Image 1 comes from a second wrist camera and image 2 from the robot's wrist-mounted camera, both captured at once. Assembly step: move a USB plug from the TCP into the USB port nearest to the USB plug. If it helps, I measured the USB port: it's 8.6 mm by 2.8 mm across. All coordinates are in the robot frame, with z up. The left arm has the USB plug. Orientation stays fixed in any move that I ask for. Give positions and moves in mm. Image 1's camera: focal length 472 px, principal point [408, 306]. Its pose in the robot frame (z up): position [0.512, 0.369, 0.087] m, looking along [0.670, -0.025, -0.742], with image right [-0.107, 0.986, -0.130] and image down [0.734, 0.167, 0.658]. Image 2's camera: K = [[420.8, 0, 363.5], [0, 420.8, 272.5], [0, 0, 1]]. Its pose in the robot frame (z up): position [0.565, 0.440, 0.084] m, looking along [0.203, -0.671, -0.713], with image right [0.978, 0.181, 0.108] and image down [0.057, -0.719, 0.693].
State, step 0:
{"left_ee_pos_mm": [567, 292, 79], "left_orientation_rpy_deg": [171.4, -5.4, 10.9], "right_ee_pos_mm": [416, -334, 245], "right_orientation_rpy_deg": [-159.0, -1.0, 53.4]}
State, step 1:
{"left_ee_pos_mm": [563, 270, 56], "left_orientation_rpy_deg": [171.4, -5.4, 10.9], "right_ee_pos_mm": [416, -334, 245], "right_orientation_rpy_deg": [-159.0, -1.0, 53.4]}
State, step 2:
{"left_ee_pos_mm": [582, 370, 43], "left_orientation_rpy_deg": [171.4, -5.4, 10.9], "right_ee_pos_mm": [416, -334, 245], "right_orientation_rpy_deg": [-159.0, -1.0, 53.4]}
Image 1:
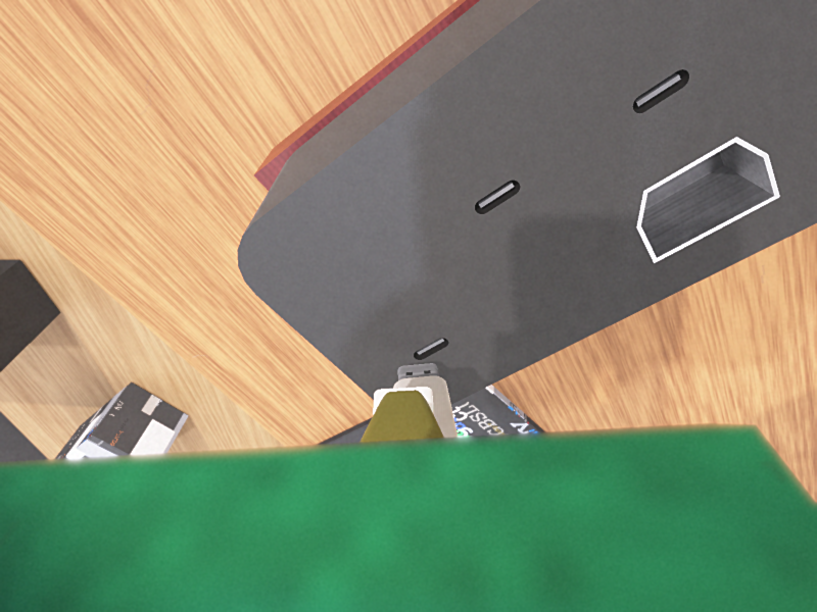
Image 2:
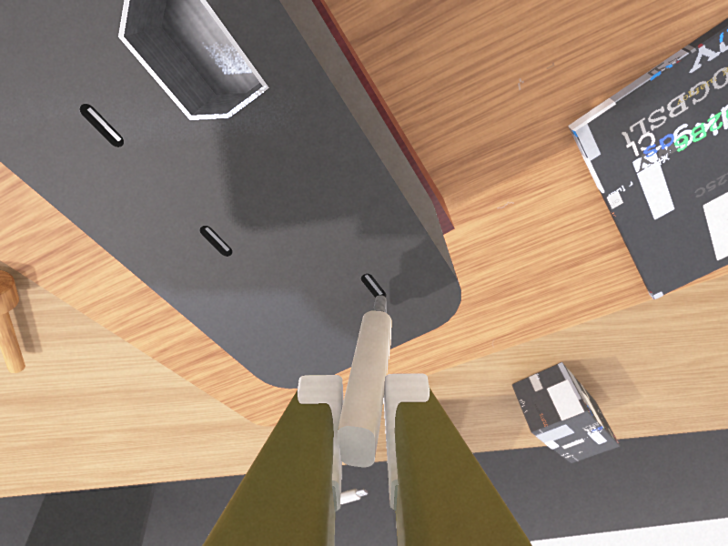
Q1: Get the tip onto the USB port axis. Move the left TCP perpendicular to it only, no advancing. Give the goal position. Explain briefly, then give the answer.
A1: Now at [582, 370, 43]
Move by [-2, 3, -1]
x: 582 - 2 = 580
y: 370 + 3 = 373
z: 43 - 1 = 42
Answer: [580, 373, 42]
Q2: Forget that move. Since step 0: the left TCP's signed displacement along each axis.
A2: [15, 78, -36]
